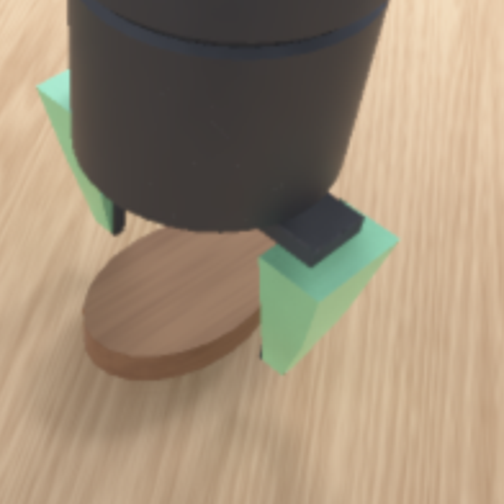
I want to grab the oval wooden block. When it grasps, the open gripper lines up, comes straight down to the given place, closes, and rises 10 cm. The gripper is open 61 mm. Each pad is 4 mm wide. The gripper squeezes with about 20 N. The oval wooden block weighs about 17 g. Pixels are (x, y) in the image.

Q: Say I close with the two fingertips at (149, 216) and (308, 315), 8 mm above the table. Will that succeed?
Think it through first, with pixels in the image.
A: Way in: clear.
The fingers overlap it by 5 mm from their tips.
Width at the pads: 37 mm
Once gripped, the pads press on it about 20° from head-on.
Weight: about 17 g
Center of mass: (182, 295), 18 mm horizontally from the middle of where it's gripped
The pads can hold that.
Answer: Yes
